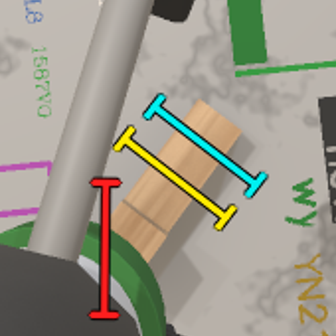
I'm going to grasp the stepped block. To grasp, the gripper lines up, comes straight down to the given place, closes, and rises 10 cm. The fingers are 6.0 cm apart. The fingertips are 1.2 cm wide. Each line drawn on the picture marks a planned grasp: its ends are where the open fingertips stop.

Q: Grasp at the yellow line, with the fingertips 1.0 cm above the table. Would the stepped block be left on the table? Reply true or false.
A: false
